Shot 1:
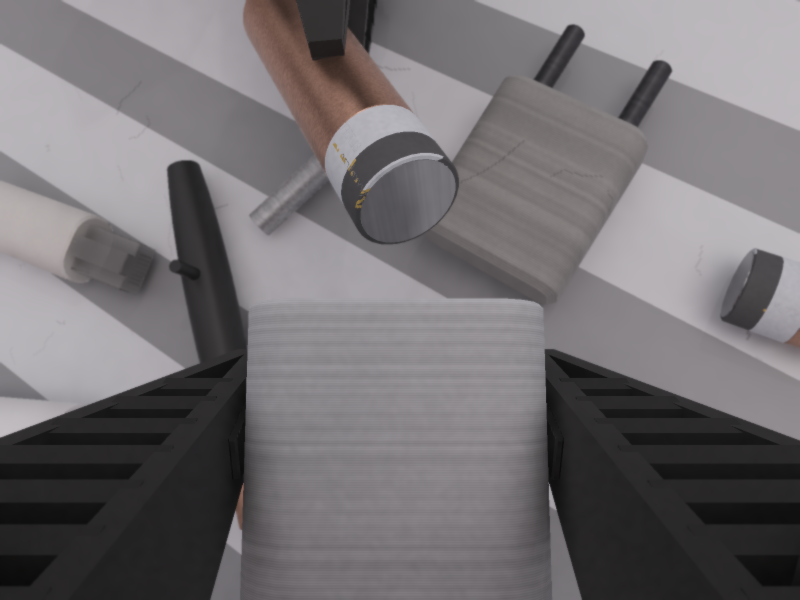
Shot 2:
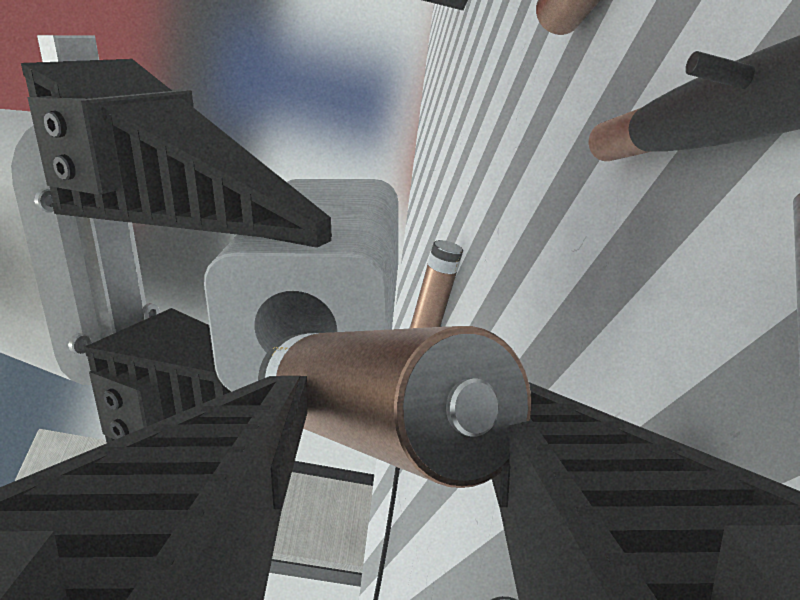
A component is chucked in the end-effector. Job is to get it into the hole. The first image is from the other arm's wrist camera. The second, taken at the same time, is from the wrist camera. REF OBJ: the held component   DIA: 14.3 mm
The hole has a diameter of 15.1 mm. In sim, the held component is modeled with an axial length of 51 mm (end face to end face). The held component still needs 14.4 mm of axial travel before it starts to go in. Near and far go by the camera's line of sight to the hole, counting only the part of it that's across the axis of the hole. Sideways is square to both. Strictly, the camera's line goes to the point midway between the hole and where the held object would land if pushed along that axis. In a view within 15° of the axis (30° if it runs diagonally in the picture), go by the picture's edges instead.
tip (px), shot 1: [409, 203]
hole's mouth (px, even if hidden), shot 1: [394, 316]
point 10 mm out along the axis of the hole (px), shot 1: [394, 231]
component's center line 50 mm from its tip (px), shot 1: [284, 15]
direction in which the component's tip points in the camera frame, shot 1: [0.41, 0.72, -0.56]
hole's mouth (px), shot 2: [295, 329]
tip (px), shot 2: [301, 378]
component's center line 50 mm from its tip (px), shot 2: [468, 406]
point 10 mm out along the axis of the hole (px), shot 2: [284, 355]
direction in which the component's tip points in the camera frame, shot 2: [-0.43, 0.06, 0.90]
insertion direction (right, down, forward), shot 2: [0.04, -0.39, 0.92]
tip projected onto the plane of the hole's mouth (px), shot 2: [315, 338]
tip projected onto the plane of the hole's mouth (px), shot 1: [409, 319]
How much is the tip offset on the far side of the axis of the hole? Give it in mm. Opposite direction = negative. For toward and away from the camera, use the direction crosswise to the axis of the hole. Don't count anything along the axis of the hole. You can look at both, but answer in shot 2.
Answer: 0.3
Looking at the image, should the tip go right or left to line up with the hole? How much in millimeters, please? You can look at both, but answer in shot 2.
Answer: left, 3.9 mm
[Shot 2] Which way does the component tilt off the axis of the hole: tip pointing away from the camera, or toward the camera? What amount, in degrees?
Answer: away, 35°
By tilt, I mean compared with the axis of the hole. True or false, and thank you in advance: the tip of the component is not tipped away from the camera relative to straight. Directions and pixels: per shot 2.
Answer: False
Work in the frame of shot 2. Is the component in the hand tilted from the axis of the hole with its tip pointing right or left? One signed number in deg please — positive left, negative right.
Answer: 16
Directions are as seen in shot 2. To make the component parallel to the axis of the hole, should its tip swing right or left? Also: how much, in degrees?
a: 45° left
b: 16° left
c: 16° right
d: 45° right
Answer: c
